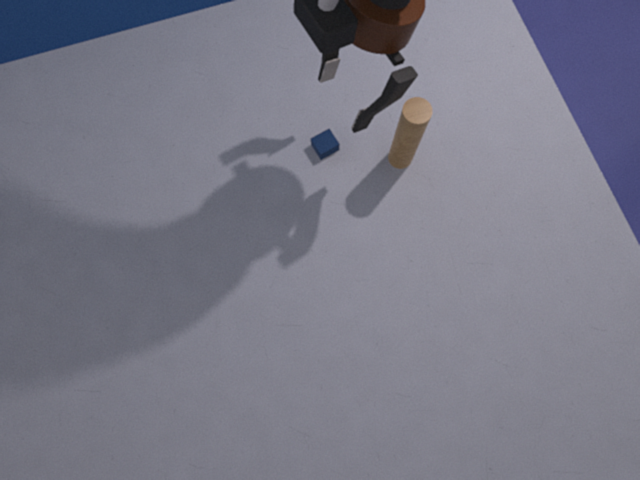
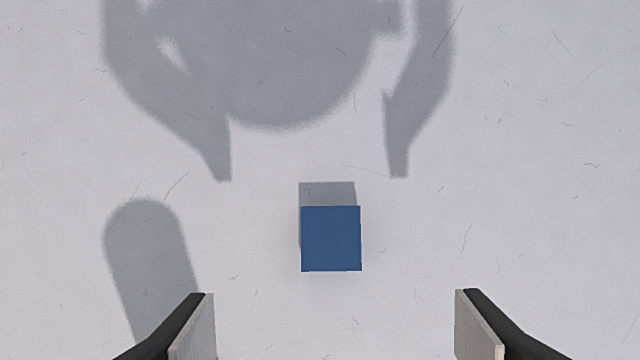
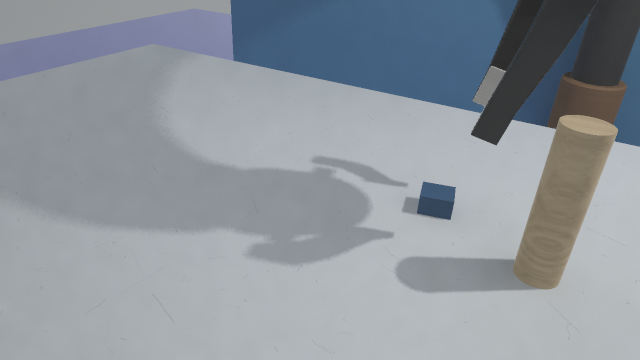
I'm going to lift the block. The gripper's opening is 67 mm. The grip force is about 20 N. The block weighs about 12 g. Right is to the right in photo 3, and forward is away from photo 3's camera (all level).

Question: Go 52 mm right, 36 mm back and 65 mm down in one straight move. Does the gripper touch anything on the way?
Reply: Yes
